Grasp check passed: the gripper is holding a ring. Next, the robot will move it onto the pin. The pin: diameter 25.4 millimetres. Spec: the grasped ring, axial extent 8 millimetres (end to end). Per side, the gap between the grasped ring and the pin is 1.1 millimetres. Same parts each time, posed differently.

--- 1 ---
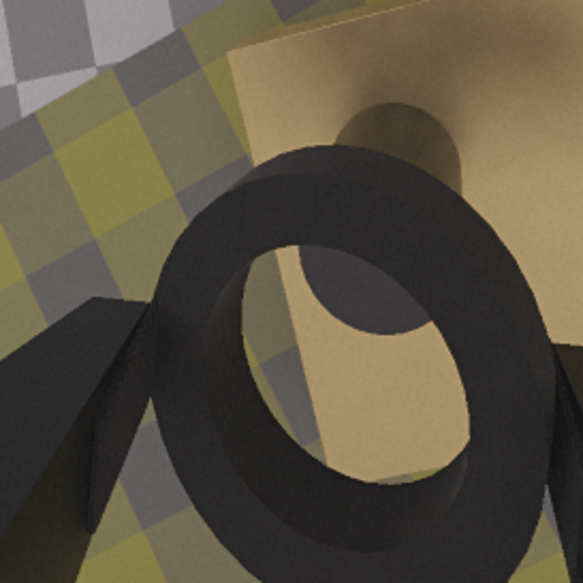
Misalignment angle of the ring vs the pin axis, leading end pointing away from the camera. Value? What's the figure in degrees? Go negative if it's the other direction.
-4
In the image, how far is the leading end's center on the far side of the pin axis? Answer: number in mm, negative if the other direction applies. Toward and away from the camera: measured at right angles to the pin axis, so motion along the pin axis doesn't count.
-6.4
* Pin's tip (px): (380, 247)
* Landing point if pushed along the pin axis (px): (384, 203)
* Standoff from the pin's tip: 33.8 mm

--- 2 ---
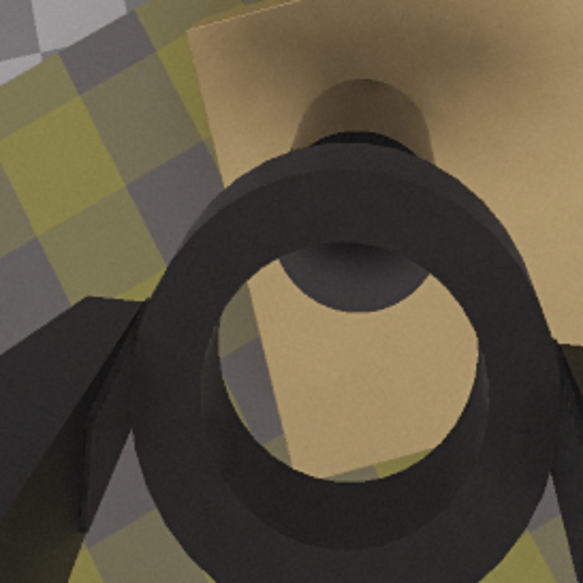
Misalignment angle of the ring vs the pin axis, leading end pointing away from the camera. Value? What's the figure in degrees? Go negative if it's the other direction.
0
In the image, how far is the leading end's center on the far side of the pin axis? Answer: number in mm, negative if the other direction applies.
0.0
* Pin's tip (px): (357, 221)
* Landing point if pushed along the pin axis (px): (357, 221)
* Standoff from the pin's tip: 28.4 mm

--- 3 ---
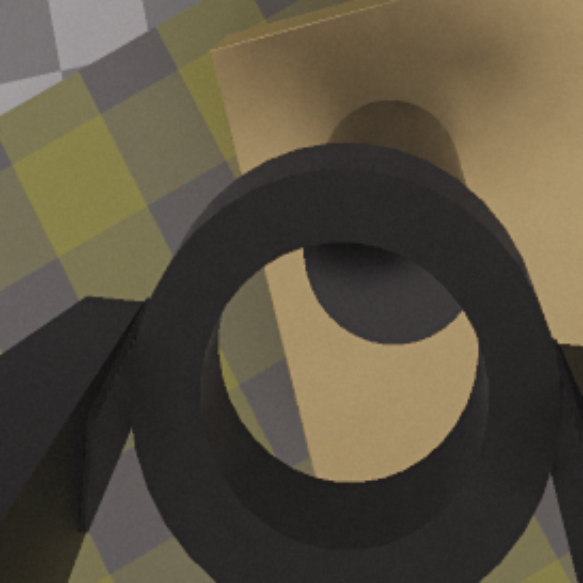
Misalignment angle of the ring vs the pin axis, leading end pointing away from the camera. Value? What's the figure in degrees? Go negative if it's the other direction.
0
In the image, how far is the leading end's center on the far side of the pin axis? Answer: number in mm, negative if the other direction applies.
-3.2
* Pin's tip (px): (392, 250)
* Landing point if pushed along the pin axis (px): (357, 225)
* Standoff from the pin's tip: 27.0 mm

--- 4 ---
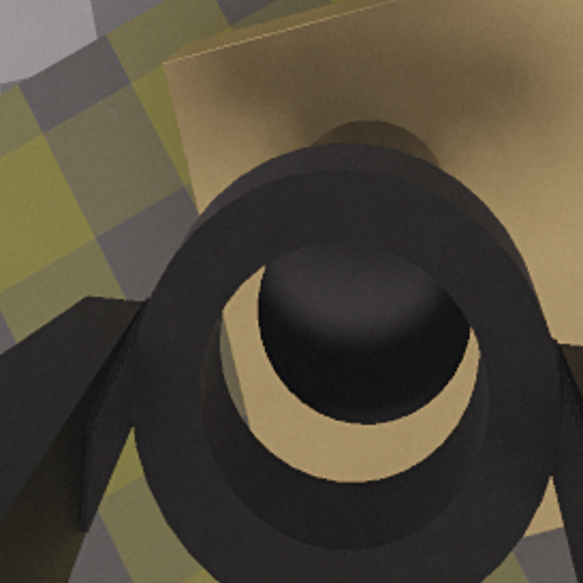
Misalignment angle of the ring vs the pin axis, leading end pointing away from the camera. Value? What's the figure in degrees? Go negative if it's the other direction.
0
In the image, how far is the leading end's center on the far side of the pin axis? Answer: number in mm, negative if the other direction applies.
-1.5
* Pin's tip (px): (364, 309)
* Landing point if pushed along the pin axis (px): (352, 295)
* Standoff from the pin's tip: 8.8 mm

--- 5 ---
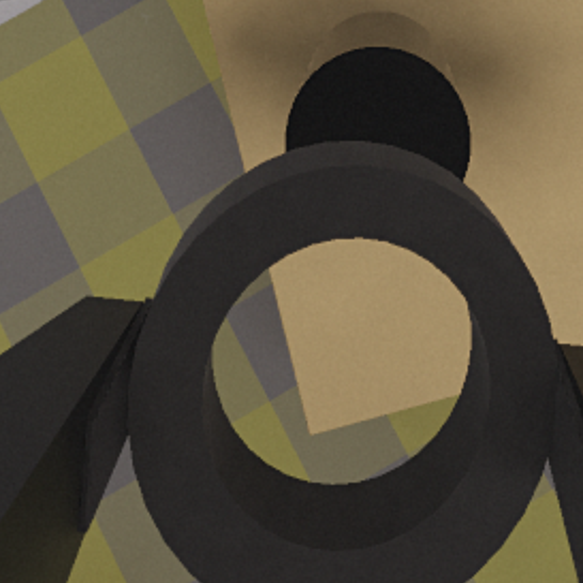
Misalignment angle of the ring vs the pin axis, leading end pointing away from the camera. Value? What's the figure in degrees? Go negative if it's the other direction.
2
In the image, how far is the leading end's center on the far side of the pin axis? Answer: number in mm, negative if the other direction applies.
13.8
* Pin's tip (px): (377, 141)
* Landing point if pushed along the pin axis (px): (351, 246)
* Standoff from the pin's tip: 20.8 mm

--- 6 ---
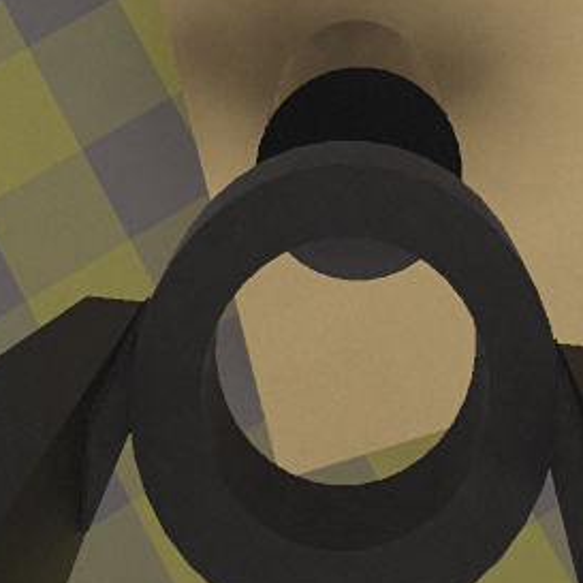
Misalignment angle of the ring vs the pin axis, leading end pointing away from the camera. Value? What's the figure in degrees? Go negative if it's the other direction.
3
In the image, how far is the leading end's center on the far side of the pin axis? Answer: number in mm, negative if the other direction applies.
13.2
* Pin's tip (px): (359, 172)
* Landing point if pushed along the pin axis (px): (346, 285)
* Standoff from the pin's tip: 10.7 mm

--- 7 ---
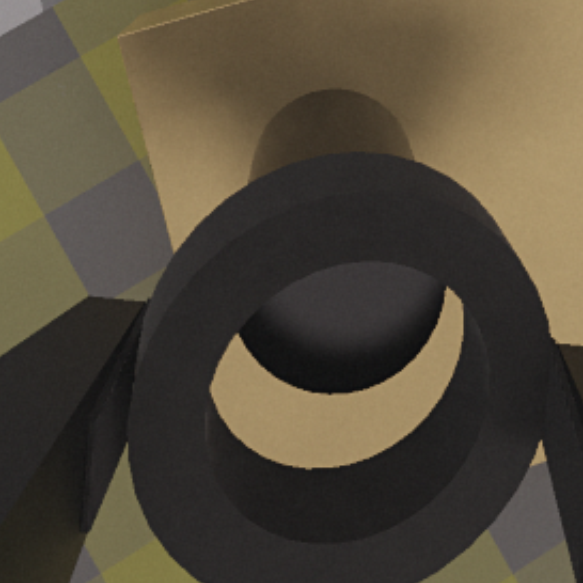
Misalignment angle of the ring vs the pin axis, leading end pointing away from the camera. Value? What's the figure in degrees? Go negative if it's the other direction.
-5
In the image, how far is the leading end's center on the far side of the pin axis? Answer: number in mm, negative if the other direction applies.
1.9
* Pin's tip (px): (338, 282)
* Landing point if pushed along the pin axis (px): (337, 299)
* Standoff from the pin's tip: 7.3 mm

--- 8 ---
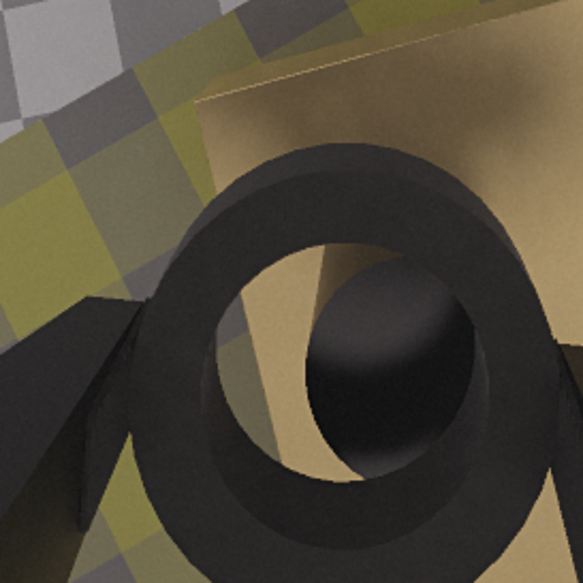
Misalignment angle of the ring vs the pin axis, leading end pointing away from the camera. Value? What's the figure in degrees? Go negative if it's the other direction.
0
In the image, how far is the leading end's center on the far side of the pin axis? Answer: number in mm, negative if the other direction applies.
-6.7
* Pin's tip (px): (416, 373)
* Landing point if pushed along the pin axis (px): (348, 310)
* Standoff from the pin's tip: 5.9 mm
